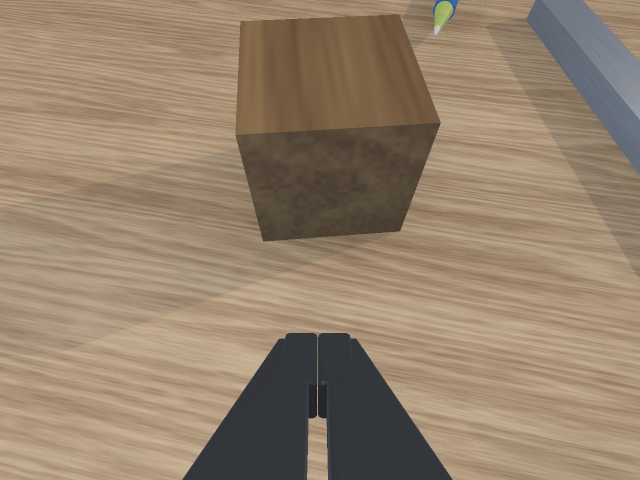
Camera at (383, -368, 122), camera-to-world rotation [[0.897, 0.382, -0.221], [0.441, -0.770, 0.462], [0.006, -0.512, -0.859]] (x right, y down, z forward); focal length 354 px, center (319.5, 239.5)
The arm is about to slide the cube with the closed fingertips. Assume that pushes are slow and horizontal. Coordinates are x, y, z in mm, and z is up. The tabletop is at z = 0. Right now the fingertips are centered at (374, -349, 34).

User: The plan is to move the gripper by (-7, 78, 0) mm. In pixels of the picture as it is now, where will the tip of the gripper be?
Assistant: (399, 137)

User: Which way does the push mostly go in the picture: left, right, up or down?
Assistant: up

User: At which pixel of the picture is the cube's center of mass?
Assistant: (326, 135)

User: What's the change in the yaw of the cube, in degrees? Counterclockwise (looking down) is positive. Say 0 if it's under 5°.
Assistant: 26

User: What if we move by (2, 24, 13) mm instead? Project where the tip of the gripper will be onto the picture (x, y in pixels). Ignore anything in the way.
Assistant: (368, 249)
